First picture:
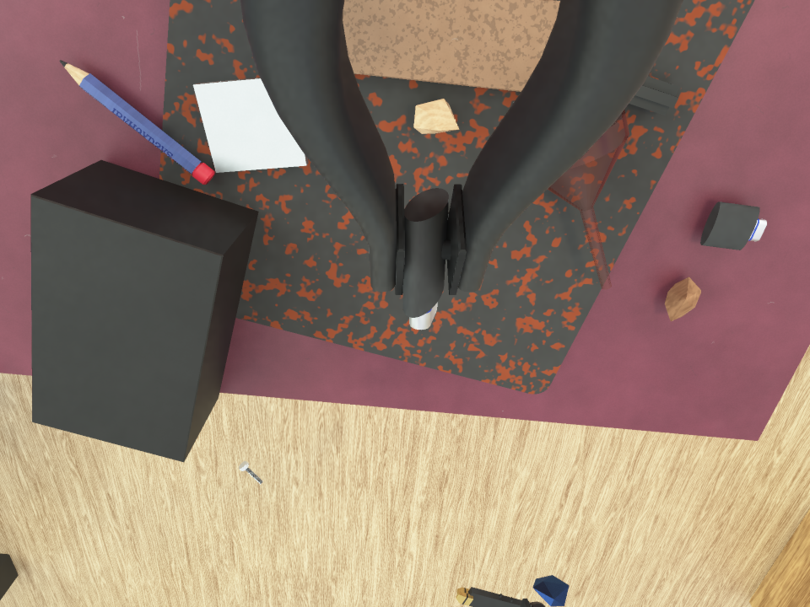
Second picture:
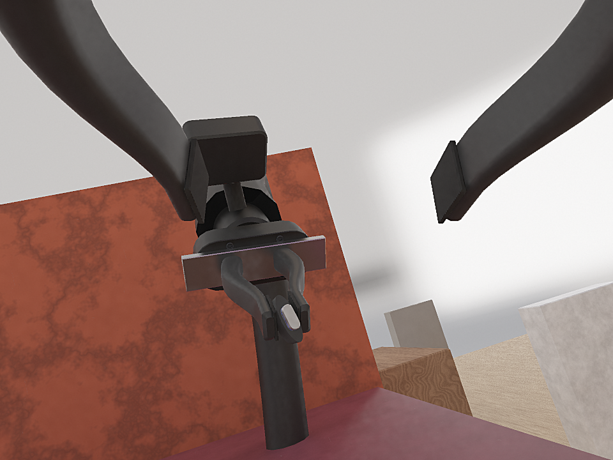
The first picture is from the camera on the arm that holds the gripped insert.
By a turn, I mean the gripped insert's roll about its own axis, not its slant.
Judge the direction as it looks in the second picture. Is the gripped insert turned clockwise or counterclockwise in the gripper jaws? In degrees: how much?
16° counterclockwise
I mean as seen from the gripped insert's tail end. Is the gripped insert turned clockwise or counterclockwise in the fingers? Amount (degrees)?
16° clockwise
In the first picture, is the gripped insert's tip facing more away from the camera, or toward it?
away
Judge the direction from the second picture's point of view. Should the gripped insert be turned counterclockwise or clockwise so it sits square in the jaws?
clockwise
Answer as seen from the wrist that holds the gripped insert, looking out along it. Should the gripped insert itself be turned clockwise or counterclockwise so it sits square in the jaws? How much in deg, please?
16° counterclockwise
